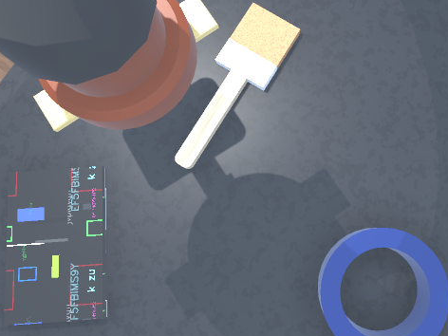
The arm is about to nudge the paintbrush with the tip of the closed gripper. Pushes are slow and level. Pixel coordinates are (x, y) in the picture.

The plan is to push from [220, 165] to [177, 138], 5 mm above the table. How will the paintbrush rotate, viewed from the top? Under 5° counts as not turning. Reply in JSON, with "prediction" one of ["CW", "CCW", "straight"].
{"prediction": "CW"}
